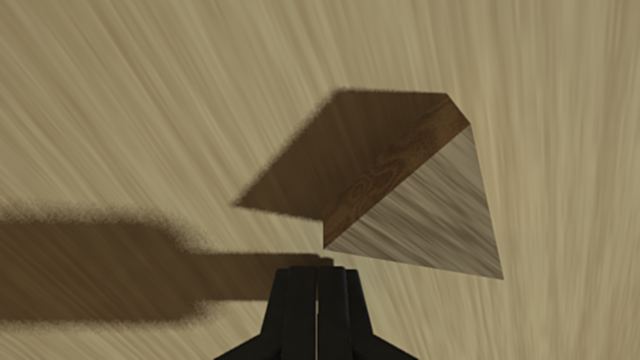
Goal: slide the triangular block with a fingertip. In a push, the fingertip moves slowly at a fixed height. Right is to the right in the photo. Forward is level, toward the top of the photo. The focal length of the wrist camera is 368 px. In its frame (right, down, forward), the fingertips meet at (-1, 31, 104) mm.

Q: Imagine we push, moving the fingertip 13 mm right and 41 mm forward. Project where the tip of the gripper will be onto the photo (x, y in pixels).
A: (373, 168)

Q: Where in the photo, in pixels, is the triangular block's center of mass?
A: (423, 204)

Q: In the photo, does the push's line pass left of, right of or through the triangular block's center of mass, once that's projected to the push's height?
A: Left of it

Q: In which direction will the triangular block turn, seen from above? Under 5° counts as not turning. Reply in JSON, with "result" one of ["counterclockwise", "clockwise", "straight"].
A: {"result": "clockwise"}
